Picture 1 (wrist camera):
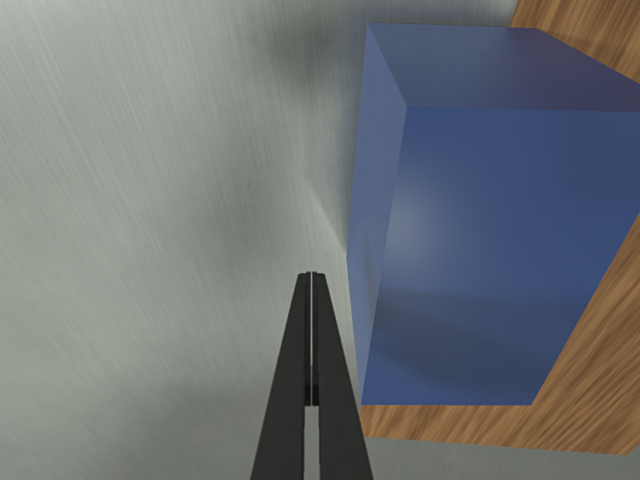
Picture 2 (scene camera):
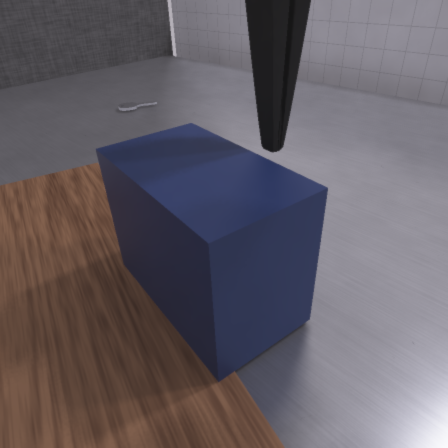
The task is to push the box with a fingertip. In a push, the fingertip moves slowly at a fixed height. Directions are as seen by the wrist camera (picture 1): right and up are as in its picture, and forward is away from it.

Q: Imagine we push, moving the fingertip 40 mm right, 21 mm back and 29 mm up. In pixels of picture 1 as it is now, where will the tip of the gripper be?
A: [469, 173]

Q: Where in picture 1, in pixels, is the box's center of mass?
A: [449, 215]

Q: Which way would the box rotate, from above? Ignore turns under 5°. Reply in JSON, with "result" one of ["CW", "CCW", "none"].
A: {"result": "CW"}

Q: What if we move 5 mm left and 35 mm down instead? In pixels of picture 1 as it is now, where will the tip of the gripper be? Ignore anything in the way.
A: [294, 398]

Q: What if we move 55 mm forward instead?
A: [314, 269]
